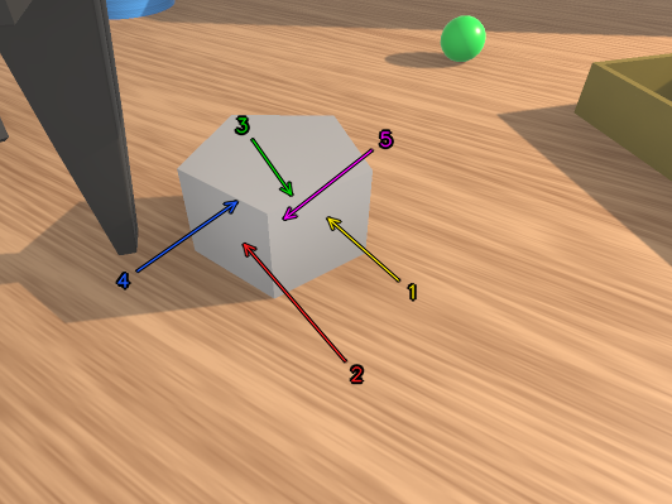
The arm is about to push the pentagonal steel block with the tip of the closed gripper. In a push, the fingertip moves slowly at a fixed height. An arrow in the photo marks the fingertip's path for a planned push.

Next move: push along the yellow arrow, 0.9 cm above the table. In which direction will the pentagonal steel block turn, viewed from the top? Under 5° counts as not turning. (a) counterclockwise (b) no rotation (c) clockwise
a
